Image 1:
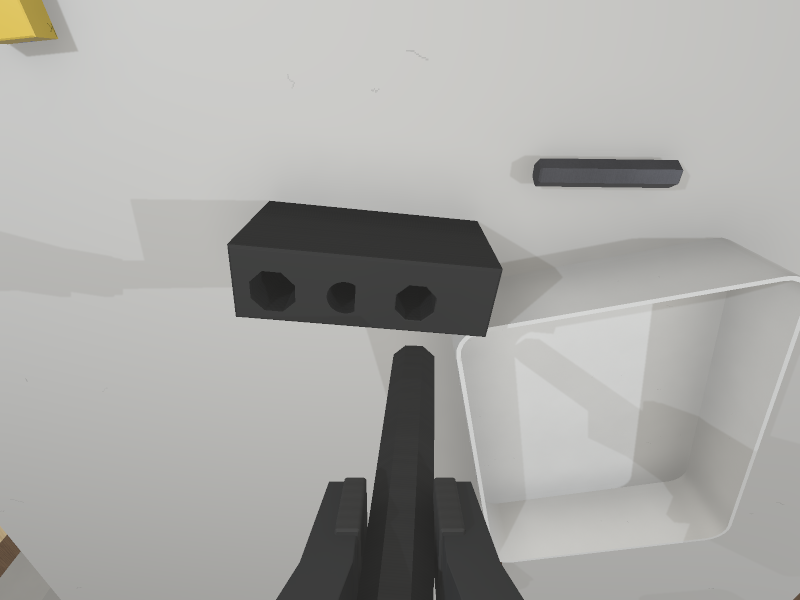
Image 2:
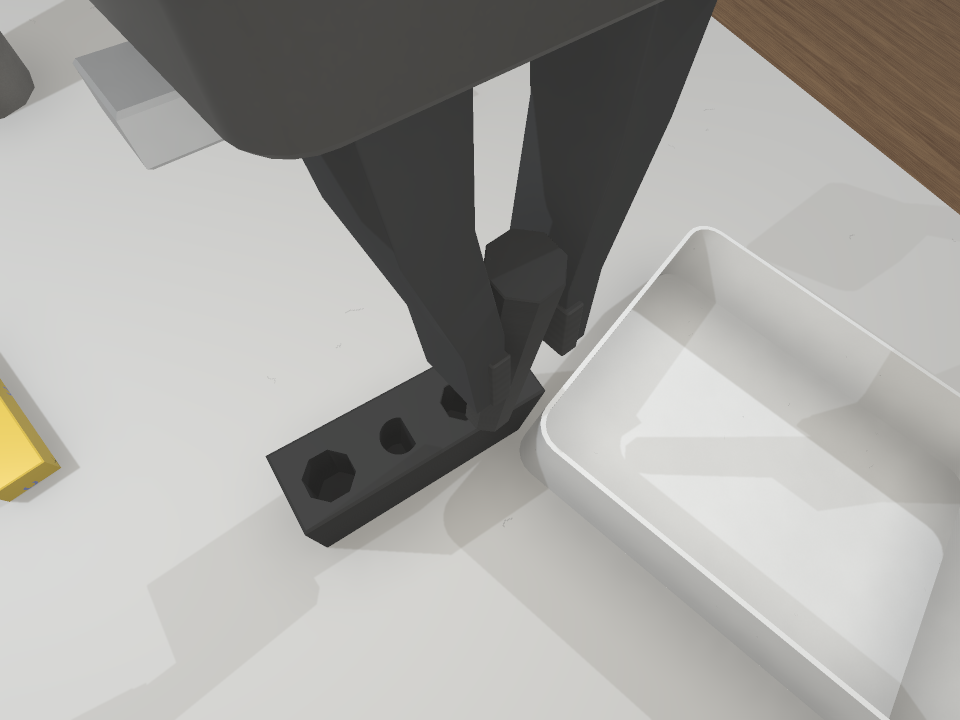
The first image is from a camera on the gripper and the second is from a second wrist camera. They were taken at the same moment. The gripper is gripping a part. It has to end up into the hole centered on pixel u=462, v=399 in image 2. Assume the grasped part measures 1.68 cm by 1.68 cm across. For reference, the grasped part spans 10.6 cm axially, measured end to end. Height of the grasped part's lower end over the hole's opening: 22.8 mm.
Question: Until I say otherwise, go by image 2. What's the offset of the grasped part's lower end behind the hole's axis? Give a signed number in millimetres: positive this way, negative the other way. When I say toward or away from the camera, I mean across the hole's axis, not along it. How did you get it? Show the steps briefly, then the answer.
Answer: Image 2: tip at [487, 409], hole at [462, 399]
Image 1: tip at [413, 361], hole at [415, 304]
Let g be the gap along the axis, d the offset away from image 2's camera, and s the offset to the right in image 2
s ≈ 11.5 mm
In image 2 it looks -1.0 mm out along the axis: 0.35 g + 0.94 d - 0.07 s = -1.0
In image 1 it looks 23.8 mm out along the axis: 0.51 g - 0.4 d + 0.76 s = 23.8
Solving: g = 22.7 mm, d = -8.7 mm
Final answer: -8.7
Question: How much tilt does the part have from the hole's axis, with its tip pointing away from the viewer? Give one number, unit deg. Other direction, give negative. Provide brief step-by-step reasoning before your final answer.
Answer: Tip at [487, 409]
50 mm back along its center line: [499, 364]
If it were straight, that would be at [511, 358]
The difference has a component of 9.4 px toward the viewer
At about 2.97 px/mm, that's 9.4 / 2.97 = 3.2 mm
Its rear end leans asin(3.2 / 50) = 4° that way, so its tip points away from the viewer
Final answer: 4
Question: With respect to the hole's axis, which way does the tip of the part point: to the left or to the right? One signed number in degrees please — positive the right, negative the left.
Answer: 3
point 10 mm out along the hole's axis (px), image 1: [416, 315]
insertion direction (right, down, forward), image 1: [-0.01, -0.50, 0.87]
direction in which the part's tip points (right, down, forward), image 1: [0.08, -0.49, 0.87]
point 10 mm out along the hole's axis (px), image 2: [464, 391]
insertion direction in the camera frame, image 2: [-0.13, 0.41, 0.90]
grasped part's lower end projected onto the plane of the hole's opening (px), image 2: [480, 426]
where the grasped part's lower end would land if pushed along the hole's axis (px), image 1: [412, 330]
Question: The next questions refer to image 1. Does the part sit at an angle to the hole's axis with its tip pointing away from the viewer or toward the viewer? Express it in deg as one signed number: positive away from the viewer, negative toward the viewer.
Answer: 1
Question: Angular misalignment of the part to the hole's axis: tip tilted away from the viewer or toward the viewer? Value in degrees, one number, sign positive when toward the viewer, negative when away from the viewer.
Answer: -1
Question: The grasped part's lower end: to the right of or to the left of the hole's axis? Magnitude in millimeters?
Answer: left, 2.3 mm
